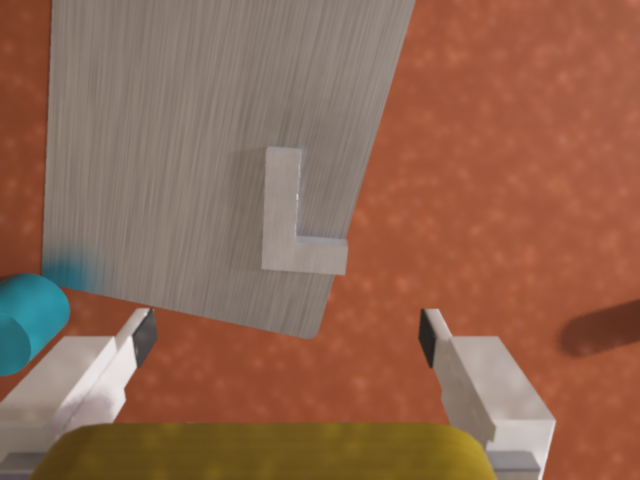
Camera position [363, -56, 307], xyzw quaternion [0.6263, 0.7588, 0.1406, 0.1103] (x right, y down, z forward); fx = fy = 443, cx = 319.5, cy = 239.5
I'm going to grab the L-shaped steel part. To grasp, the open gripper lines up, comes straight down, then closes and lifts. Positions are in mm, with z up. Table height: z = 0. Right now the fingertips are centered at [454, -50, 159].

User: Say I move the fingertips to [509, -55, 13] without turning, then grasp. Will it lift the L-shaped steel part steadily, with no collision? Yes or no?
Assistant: No

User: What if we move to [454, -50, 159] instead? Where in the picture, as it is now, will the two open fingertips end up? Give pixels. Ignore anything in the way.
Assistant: [155, 323] and [418, 323]

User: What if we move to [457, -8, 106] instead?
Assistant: [273, 286] and [473, 286]
